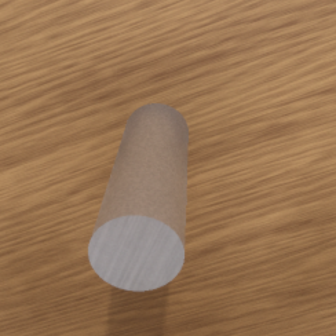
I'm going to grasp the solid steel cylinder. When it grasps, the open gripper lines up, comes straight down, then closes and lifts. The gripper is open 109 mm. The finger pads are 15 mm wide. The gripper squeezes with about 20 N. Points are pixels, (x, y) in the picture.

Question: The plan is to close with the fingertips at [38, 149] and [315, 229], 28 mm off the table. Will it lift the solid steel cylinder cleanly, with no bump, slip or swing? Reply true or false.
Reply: true
